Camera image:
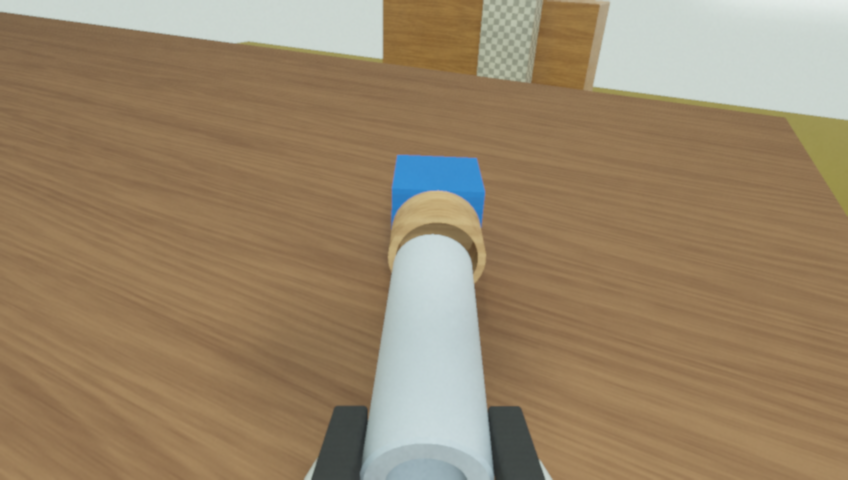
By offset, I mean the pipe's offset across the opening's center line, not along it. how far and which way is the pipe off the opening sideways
2 mm left
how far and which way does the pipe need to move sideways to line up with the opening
2 mm right
